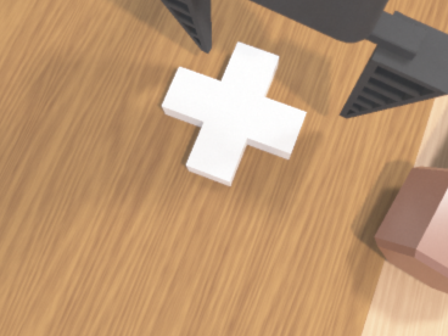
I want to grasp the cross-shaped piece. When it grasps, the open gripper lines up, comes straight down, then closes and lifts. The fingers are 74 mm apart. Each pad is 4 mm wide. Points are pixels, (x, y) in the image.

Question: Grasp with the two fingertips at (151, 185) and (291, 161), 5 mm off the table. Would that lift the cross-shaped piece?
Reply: No
